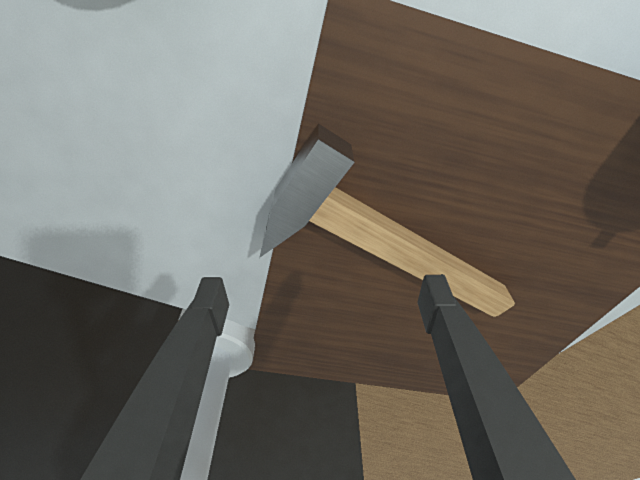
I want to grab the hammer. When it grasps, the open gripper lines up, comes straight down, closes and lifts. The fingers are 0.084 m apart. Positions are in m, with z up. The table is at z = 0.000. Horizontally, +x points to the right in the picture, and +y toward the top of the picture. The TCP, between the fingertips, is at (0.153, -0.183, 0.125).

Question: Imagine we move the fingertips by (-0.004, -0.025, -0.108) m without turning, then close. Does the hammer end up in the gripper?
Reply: Yes

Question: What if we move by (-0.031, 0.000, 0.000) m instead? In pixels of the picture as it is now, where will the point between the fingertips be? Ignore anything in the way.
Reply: (251, 290)

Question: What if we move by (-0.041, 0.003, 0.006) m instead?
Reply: (223, 296)

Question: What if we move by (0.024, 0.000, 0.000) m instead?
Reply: (377, 290)

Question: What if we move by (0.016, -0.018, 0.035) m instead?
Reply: (365, 388)
